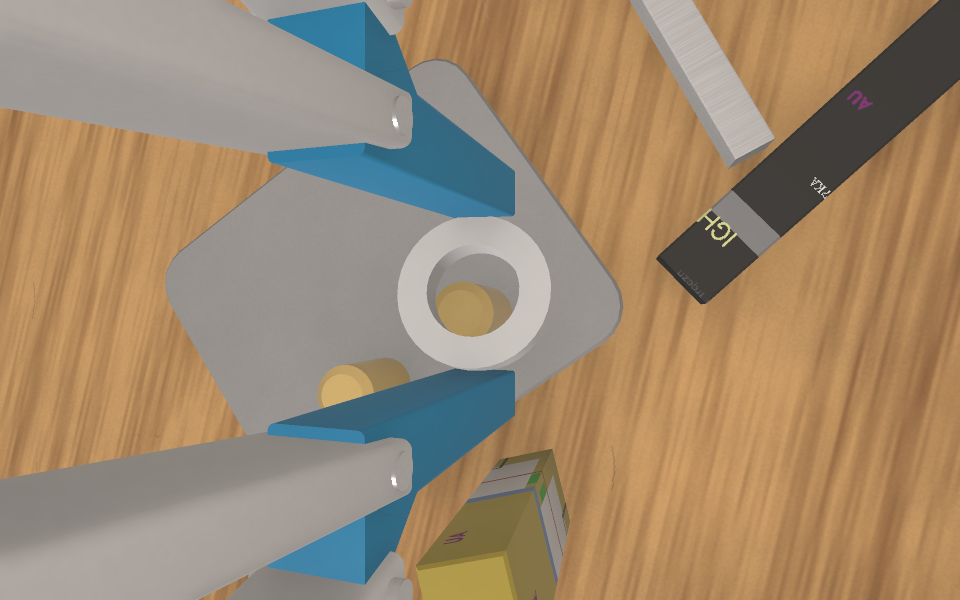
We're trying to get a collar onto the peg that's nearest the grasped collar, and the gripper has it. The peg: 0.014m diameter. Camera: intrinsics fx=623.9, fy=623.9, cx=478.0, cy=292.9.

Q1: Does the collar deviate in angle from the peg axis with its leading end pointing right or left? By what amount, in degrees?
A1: 1° left

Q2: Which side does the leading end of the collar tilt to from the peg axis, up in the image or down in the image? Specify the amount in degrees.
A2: 10° down

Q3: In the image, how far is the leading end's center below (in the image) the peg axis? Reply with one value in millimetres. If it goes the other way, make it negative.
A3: -3.4

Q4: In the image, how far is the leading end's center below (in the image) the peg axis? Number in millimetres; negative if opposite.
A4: -3.4

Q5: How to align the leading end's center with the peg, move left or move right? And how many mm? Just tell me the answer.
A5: 5.0 mm left

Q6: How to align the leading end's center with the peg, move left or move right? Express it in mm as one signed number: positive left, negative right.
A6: +5.0

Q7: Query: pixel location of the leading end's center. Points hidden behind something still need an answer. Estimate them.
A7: (479, 296)

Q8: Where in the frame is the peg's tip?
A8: (460, 312)

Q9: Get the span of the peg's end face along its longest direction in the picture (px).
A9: 46

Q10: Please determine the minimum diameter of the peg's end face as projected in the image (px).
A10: 44

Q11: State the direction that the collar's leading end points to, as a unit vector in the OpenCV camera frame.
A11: [0.19, 0.20, 0.96]

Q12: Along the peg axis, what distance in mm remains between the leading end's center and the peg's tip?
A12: Hard to tell when looking along the axis: roughly 2 to 16 mm. A look from the side would settle it.

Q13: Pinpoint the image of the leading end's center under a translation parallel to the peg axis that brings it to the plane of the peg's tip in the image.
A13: (482, 297)

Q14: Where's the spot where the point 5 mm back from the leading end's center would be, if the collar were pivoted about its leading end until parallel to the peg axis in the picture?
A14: (473, 295)
